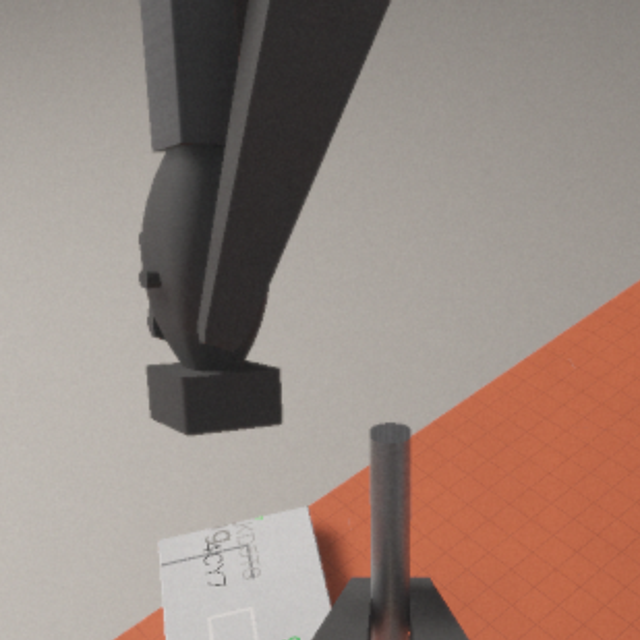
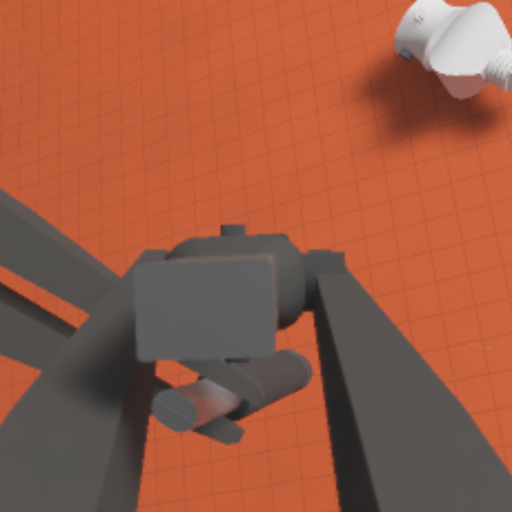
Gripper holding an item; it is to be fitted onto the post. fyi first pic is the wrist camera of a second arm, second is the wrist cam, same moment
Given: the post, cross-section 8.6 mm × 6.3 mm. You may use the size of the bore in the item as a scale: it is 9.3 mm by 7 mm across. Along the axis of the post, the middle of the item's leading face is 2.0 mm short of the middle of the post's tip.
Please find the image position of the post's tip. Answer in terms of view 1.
(390, 432)

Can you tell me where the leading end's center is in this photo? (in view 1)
(215, 421)

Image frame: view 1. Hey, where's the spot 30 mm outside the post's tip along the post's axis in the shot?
(390, 228)

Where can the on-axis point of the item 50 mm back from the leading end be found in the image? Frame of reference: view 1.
(190, 57)

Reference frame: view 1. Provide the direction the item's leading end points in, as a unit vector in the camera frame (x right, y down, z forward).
[0.02, 0.96, 0.27]

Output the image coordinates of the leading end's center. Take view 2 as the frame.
(241, 278)

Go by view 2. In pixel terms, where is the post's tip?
(174, 410)

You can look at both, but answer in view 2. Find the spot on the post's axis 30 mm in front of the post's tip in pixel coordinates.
(120, 430)

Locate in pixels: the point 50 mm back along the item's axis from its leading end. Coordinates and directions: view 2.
(224, 292)

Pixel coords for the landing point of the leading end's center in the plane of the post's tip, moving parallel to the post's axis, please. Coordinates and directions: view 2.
(243, 279)

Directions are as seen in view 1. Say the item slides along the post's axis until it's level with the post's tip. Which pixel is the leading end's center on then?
(216, 433)

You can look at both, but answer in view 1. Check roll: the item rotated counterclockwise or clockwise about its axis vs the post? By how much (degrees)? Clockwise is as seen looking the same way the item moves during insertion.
Counterclockwise, 32°

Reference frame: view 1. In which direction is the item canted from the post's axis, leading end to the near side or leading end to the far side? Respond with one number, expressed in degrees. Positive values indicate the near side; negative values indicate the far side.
10

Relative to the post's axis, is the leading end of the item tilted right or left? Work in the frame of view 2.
Left

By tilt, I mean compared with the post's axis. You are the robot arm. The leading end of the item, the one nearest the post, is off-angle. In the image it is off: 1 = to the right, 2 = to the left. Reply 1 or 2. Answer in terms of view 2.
2
